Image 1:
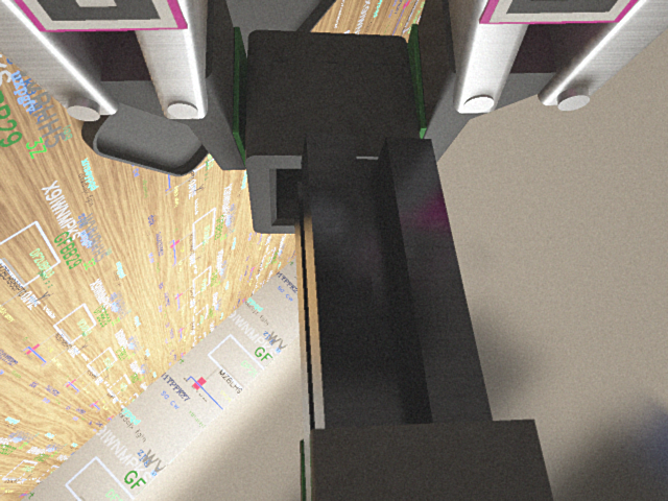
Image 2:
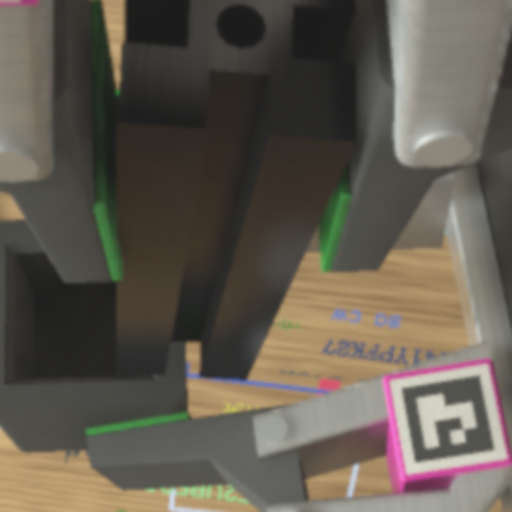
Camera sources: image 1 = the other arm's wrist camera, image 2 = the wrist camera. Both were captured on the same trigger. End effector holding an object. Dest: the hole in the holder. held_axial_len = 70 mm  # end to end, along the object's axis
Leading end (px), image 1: [356, 174]
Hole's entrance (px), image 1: [329, 200]
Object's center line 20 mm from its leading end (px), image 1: [369, 280]
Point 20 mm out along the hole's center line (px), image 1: [334, 293]
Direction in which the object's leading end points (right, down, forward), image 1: [-0.08, -0.88, 0.47]
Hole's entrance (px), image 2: [80, 310]
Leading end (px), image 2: [184, 315]
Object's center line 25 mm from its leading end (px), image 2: [197, 247]
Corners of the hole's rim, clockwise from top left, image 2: [12, 250], [146, 245], [150, 372], [11, 377]
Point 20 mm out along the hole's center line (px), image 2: [60, 257]
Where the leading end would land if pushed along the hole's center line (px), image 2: [185, 324]
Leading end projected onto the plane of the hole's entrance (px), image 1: [355, 155]

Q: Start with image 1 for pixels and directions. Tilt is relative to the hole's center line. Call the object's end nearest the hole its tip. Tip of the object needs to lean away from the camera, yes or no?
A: No

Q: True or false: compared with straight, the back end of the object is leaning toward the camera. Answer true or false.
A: true

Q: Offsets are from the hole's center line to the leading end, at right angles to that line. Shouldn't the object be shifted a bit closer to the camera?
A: No

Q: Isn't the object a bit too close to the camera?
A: Yes

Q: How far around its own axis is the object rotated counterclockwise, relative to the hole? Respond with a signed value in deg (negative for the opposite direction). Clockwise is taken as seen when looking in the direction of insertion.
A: -4

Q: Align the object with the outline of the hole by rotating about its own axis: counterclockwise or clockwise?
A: Counterclockwise

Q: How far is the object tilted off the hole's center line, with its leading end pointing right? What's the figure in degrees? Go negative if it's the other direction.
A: -2

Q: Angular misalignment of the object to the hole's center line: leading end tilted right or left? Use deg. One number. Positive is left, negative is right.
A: +2

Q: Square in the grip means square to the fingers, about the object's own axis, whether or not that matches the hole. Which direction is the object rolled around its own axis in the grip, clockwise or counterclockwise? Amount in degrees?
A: Clockwise, 4°

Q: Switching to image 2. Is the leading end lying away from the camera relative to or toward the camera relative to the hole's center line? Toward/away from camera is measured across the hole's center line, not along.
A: Toward

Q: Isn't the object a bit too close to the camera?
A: Yes

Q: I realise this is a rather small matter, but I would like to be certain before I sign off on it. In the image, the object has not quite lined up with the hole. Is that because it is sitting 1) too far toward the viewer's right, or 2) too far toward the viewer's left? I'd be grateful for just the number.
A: 1
